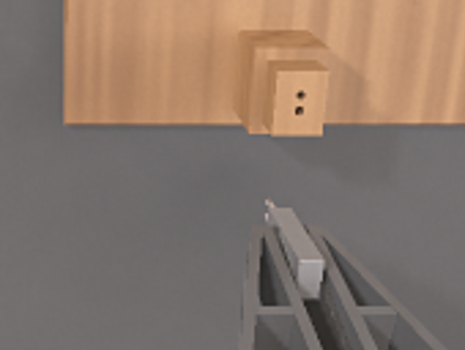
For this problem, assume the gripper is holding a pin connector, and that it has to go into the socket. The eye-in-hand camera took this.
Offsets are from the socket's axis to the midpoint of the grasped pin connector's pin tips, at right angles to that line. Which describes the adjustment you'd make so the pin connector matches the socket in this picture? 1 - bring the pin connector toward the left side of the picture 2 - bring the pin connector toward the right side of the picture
2
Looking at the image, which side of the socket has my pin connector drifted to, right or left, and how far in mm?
Left, 3.9 mm
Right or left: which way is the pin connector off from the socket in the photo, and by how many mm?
Left, 3.9 mm
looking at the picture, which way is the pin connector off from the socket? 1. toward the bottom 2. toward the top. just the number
1
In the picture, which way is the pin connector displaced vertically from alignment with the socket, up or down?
Down
